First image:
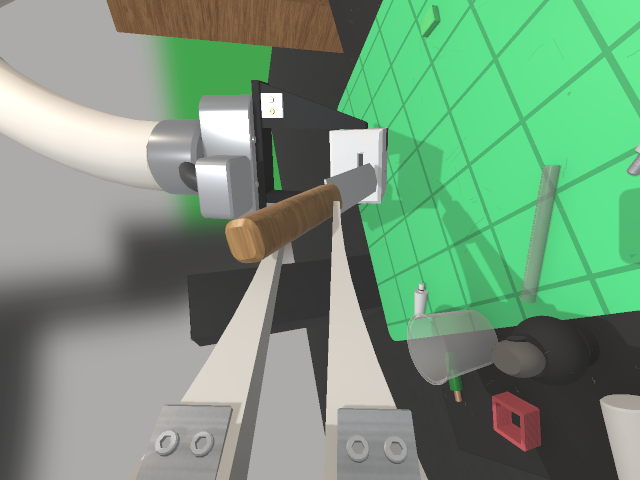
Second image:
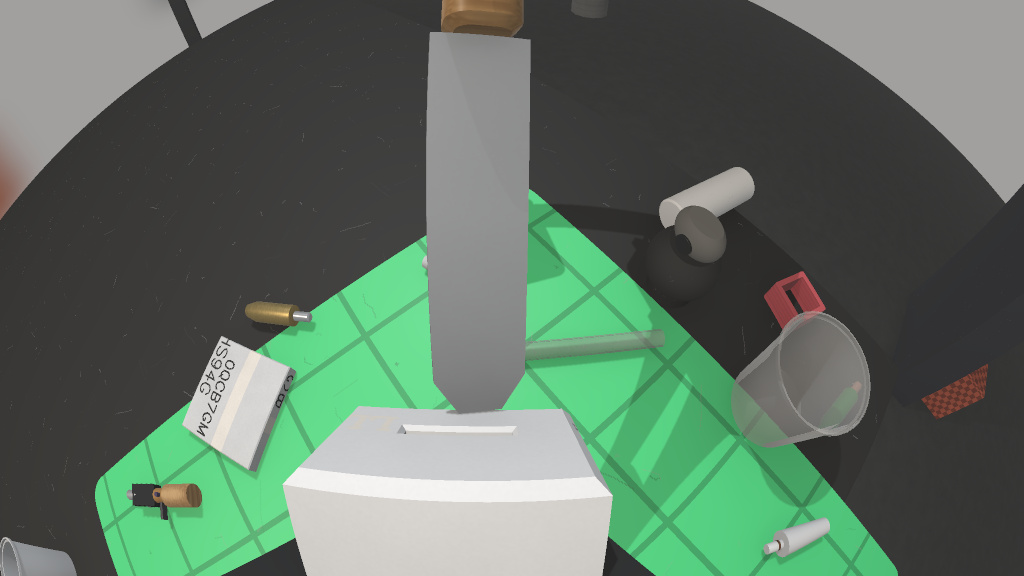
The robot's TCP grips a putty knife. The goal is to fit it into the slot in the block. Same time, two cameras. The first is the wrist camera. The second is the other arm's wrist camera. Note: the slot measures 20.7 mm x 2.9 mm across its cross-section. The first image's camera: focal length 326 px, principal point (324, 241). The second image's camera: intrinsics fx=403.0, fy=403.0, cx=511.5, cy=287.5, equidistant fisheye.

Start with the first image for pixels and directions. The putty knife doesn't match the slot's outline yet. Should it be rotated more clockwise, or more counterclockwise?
It should be rotated more clockwise.
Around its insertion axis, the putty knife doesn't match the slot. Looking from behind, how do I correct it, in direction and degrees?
Clockwise by 14°
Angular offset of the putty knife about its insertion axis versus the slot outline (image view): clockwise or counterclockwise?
counterclockwise
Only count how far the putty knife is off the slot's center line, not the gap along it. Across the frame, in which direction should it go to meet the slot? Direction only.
left
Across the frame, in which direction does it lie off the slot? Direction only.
right
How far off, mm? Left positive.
-10.4 mm
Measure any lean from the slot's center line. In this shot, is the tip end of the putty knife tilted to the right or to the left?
It's tilted to the right.
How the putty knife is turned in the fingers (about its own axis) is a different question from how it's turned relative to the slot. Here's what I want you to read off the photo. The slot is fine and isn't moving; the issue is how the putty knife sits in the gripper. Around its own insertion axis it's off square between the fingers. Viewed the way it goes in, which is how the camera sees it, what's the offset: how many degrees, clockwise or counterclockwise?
14 degrees counterclockwise
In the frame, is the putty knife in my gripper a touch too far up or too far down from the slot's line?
down
